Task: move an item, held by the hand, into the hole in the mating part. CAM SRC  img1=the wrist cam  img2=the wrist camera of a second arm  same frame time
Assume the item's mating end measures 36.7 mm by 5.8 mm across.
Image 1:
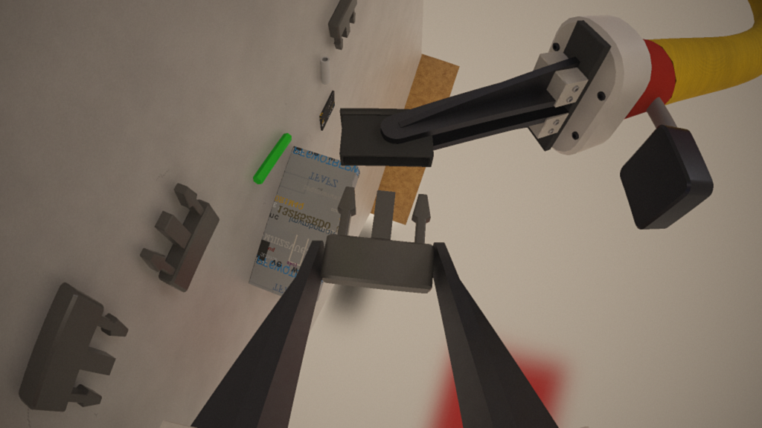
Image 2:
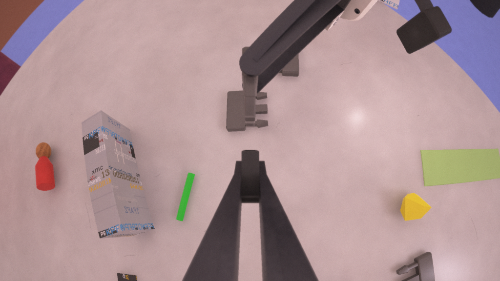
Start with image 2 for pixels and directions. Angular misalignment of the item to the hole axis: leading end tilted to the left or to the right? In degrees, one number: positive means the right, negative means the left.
0
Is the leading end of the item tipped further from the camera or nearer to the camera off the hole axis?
Nearer
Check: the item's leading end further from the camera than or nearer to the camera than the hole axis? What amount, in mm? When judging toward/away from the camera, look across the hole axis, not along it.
0 mm
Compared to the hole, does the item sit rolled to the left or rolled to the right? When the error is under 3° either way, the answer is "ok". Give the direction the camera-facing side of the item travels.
ok
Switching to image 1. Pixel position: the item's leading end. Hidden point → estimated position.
[386, 193]
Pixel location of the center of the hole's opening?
[386, 161]
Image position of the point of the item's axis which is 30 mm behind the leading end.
[378, 264]
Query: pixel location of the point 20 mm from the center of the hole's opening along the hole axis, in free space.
[386, 202]
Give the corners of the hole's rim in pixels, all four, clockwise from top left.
[342, 156], [430, 157], [428, 166], [343, 164]
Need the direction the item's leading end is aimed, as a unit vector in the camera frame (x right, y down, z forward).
[0.11, -0.89, 0.44]
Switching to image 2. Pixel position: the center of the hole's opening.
[250, 150]
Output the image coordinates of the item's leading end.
[250, 122]
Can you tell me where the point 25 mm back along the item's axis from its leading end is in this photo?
[250, 81]
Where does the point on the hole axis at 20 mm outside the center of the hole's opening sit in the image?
[250, 115]
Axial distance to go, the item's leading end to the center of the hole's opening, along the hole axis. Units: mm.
16 mm
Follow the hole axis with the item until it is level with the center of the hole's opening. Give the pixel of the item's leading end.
[250, 150]
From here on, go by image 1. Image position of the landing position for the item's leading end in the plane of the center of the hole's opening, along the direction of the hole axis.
[386, 161]
